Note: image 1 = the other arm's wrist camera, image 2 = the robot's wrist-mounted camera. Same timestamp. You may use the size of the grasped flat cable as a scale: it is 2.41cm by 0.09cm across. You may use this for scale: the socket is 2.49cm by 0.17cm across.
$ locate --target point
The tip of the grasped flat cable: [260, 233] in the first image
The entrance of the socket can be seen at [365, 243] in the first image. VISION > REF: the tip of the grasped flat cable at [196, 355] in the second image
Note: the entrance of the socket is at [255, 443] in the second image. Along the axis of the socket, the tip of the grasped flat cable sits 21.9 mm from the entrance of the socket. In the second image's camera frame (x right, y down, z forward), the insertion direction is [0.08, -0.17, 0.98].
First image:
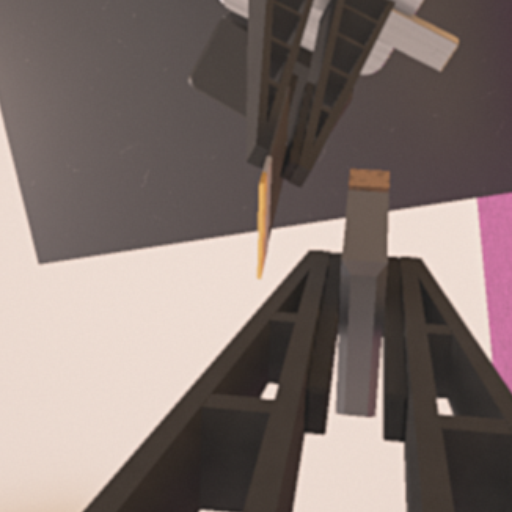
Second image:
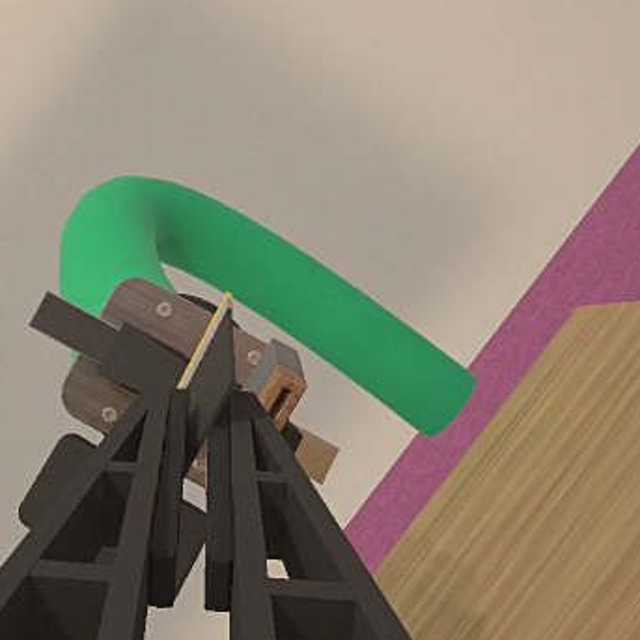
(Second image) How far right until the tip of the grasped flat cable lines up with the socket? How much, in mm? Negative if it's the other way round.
10
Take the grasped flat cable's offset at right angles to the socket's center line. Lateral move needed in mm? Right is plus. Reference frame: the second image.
10 mm
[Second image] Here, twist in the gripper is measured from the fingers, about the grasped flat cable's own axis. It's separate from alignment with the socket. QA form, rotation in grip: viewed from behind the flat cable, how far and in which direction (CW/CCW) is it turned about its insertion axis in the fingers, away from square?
24° CW
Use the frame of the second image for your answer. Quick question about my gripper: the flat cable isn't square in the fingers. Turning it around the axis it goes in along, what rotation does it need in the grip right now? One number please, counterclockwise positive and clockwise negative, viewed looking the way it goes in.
24°
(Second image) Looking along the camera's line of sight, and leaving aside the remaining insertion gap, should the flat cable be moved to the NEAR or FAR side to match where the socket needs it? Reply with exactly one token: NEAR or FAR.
FAR
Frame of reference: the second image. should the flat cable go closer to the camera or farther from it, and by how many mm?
farther from the camera, 25 mm
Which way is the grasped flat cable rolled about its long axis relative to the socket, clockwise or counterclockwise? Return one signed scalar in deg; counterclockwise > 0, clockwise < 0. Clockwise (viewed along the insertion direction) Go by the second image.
2
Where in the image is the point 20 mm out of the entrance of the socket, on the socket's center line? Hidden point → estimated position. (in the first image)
[369, 177]
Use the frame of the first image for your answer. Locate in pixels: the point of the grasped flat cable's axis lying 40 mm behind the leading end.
[285, 134]
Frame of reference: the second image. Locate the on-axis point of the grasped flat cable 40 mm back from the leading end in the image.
[189, 456]
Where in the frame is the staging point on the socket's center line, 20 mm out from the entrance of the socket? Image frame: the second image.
[260, 490]
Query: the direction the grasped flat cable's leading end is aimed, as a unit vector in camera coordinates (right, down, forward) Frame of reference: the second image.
[0.08, -0.17, 0.98]
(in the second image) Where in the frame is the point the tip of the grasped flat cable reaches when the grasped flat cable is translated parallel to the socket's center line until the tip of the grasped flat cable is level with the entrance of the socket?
[199, 319]
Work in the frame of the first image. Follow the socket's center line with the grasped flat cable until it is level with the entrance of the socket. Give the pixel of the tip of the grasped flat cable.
[241, 307]
